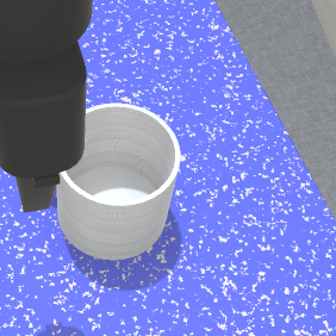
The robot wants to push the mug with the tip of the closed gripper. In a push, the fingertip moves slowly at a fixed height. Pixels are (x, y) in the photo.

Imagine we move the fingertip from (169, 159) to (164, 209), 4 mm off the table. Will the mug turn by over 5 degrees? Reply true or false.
true
